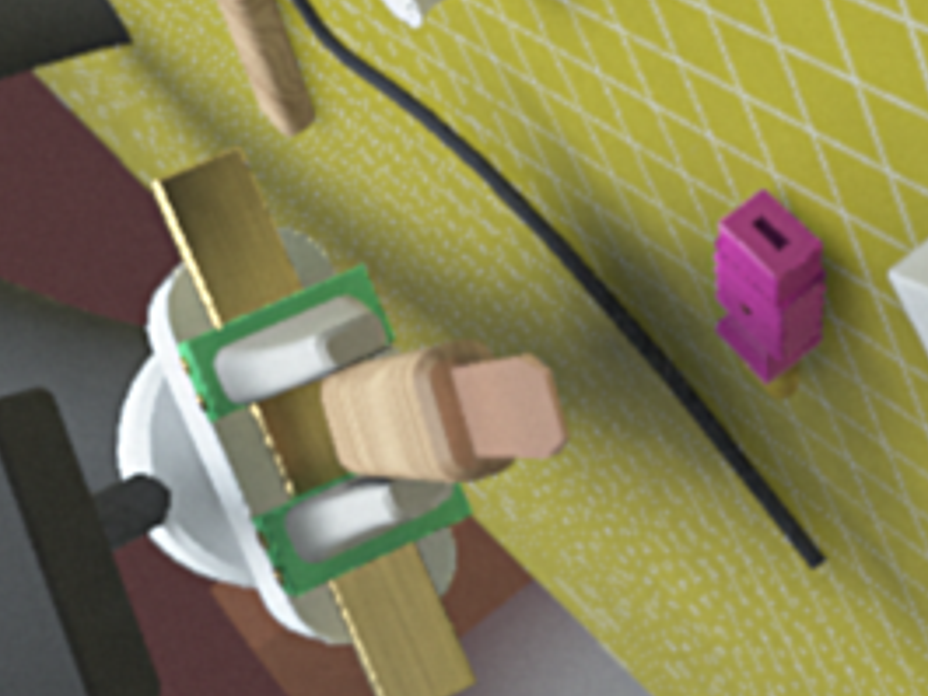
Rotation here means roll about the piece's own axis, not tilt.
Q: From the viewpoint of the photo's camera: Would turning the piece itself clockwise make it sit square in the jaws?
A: No

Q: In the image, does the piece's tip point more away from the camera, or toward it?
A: Toward
